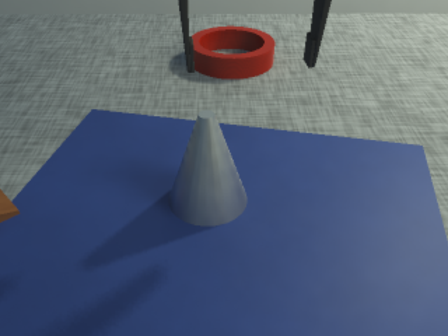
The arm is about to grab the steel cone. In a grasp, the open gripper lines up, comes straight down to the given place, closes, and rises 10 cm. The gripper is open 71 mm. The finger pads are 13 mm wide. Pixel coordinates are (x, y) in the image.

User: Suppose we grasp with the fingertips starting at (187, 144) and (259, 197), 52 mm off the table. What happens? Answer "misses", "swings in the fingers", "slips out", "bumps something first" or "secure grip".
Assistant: bumps something first
